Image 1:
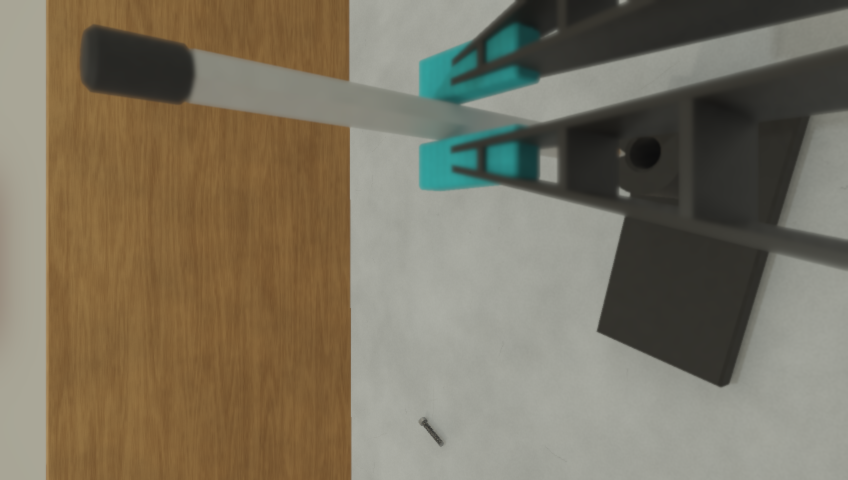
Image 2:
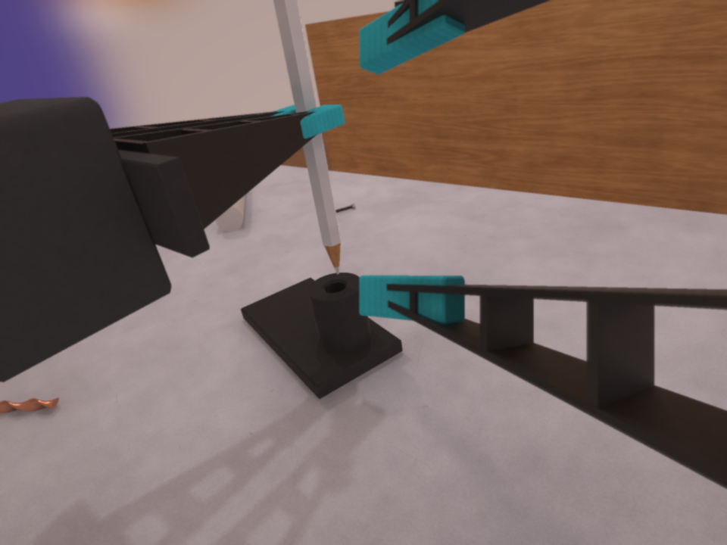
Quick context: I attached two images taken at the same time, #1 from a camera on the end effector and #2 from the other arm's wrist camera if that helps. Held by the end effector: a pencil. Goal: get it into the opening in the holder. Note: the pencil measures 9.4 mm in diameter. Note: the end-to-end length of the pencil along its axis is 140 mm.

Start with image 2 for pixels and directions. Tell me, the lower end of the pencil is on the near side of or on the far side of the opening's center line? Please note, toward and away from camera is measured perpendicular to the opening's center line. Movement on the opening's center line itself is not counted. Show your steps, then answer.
Image 2: leading end at [338, 273], opening at [334, 285]
Image 1: leading end at [623, 154], opening at [643, 152]
Let g be the gap along the axis, d the offset away from image 2's camera, and s the offset to the right in image 2
s ≈ 2.6 mm
In image 2 it looks 5.3 mm out along the axis: 0.87 g + 0.49 d = 5.3
In image 1 it looks 1.6 mm across the axis (down is positive): 0.91 d - 0.41 s = 1.6
Solving: g = 4.4 mm, d = 2.9 mm
Answer: Far side
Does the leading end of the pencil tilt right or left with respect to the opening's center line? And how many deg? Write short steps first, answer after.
Leading end at [338, 273]
50 mm back along its center line: [318, 169]
If it were straight, that would be at [317, 169]
The difference has a component of 0.8 px right
At about 2.4 px/mm, that's 0.8 / 2.4 = 0.3 mm
Its rear end leans asin(0.3 / 50) = 0° that way
Answer: 0°
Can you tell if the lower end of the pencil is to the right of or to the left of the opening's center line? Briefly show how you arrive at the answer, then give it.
Leading end at [338, 273], opening at [334, 285]
Gap along the axis ≈ 4.4 mm
Pushed straight in, it lands at [339, 281]
Its miss has a component of 5.5 px right
Scale that way ≈ 2.14 px/mm
Offset = 5.5 / 2.14 = 2.6 mm
Answer: Right
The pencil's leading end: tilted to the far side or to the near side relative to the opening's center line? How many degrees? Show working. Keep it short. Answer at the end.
Leading end at [338, 273]
50 mm back along its center line: [318, 169]
If it were straight, that would be at [317, 169]
The difference has a component of 0.2 px to the far side
At about 0.67 px/mm, that's 0.2 / 0.67 = 0.3 mm
Its rear end leans asin(0.3 / 50) = 0° that way
Answer: 0°
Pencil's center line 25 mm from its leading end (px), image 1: [573, 145]
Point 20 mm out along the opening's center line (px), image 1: [606, 145]
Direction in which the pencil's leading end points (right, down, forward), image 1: [0.77, 0.00, 0.63]
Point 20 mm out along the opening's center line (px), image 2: [327, 247]
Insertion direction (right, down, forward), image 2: [0.15, 0.87, 0.48]
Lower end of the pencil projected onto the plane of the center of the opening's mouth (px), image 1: [631, 155]
